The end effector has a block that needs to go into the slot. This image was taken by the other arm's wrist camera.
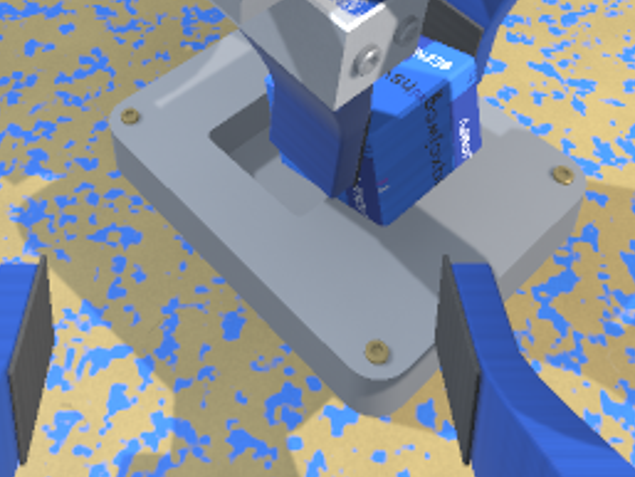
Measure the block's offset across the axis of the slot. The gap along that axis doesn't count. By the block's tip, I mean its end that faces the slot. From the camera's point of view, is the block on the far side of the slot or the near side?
The near side
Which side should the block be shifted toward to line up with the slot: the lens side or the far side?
the far side
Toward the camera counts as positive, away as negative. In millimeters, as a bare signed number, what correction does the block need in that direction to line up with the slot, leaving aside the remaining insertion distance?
-13.2
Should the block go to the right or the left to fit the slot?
It should go to the left.
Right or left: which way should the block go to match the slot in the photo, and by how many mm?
Left, 16.8 mm
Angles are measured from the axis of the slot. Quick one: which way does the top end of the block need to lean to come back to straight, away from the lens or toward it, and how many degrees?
Toward the lens, 9.1°
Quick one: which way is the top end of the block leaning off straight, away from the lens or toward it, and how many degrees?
Away from the lens, 9.1°
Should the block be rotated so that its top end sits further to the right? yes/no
yes
